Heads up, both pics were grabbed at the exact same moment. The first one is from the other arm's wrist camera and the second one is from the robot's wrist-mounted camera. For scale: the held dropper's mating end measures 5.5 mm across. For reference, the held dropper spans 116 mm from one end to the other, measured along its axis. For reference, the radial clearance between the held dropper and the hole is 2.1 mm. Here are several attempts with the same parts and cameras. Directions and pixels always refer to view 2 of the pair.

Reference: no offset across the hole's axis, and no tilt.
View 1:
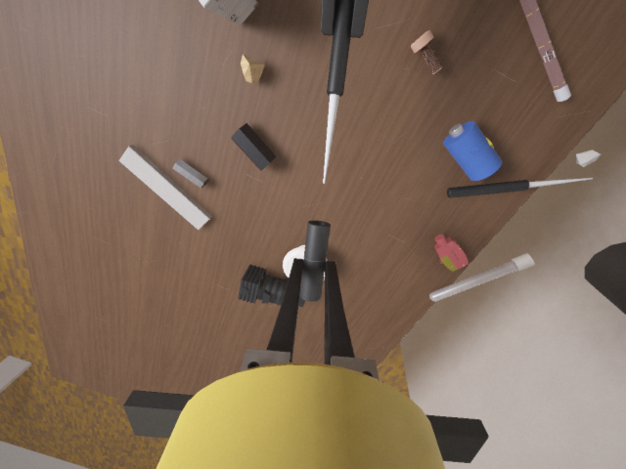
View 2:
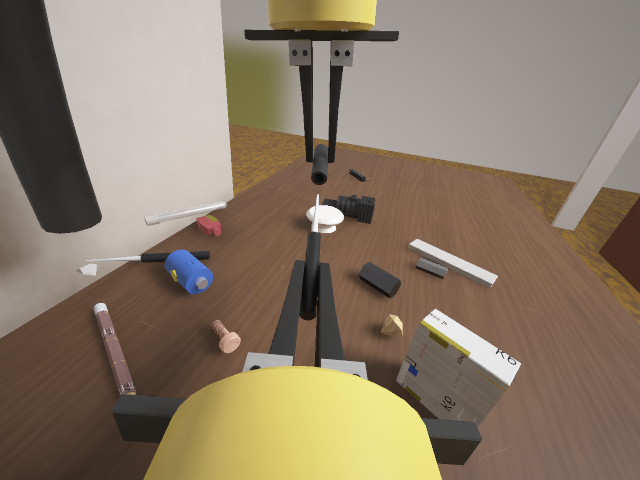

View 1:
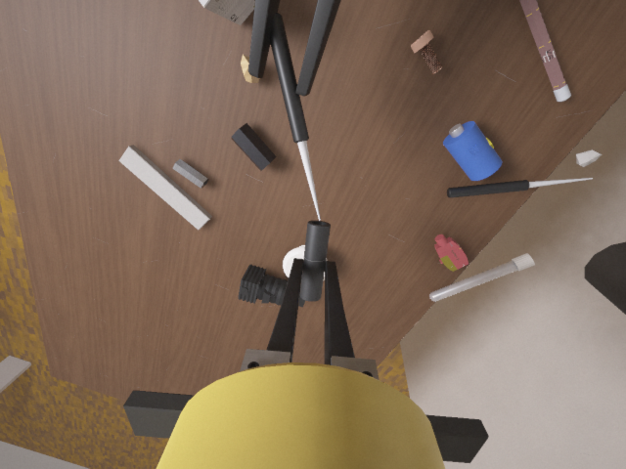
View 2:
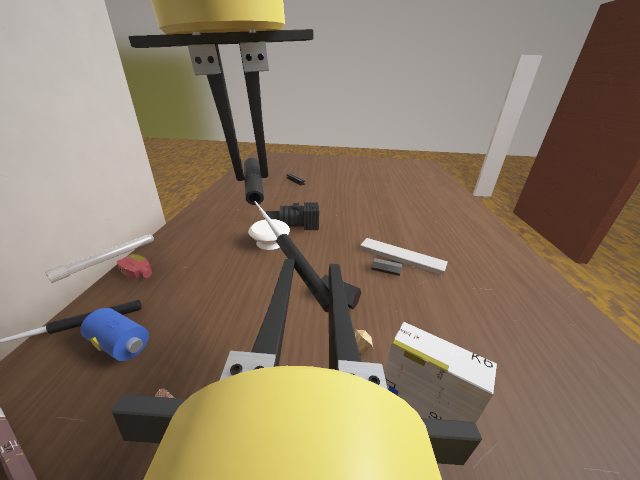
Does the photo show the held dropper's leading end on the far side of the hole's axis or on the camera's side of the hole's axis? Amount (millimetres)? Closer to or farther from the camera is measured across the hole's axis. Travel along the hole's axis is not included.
far side, 2.7 mm
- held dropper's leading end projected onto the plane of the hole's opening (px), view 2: (254, 200)

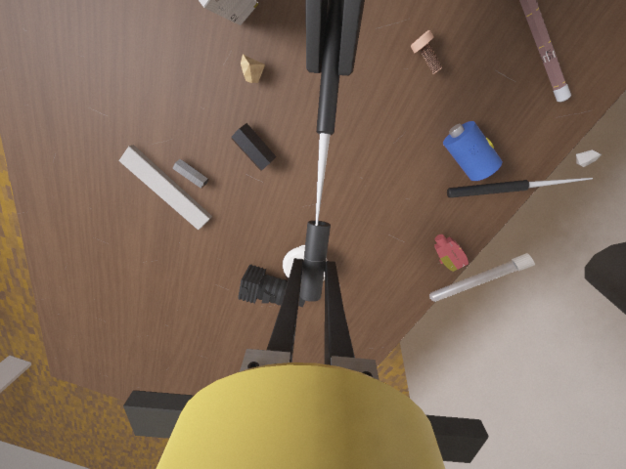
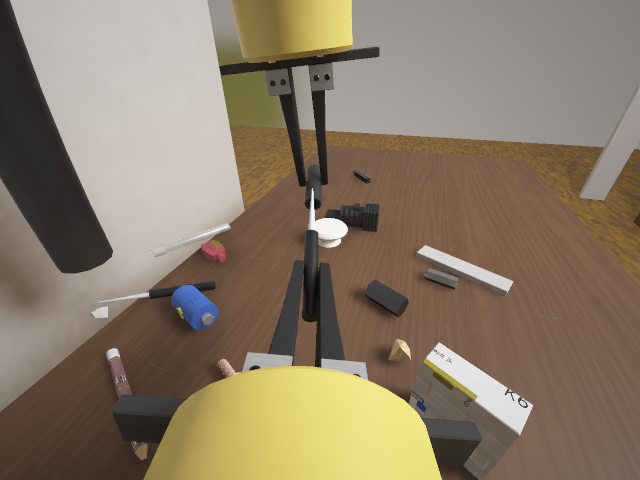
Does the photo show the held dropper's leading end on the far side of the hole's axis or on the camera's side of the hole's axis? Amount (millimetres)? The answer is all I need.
camera's side, 19.1 mm
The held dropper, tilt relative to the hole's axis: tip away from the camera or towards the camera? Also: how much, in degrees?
towards, 2 deg
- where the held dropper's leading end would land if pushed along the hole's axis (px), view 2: (312, 186)
